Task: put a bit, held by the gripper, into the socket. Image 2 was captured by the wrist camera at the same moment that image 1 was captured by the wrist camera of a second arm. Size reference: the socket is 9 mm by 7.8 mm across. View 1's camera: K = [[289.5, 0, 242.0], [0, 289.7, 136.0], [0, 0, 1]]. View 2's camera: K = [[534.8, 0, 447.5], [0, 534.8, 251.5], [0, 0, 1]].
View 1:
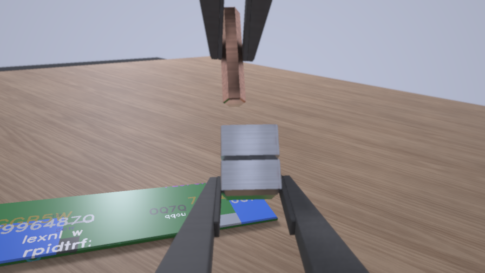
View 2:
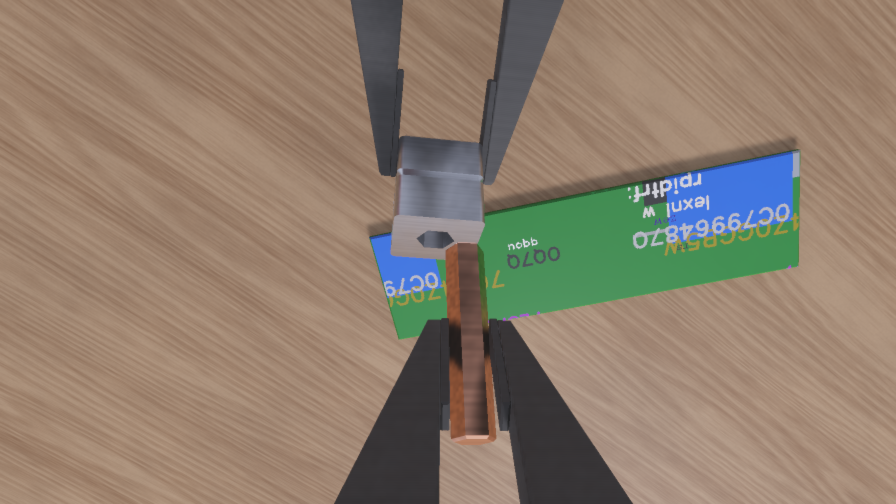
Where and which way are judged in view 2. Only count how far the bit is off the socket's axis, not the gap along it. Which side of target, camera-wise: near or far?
Near.
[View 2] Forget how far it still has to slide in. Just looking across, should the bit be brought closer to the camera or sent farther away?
farther away
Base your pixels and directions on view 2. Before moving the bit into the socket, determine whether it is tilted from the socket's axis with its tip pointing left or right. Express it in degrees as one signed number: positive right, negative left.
-2
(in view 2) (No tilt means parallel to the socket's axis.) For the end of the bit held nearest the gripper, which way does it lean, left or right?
right
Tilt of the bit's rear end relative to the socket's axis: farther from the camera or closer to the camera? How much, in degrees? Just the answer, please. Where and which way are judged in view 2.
0 degrees
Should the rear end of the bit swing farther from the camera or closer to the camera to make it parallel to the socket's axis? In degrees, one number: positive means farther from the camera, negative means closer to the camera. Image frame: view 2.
0
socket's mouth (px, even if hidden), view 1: (248, 133)
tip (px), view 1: (234, 103)
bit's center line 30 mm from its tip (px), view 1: (230, 31)
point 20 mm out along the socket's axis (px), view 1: (246, 85)
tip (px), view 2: (464, 249)
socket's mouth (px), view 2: (435, 239)
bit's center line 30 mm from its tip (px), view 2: (471, 391)
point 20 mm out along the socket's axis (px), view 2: (434, 320)
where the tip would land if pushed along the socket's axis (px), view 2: (464, 218)
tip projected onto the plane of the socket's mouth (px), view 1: (234, 124)
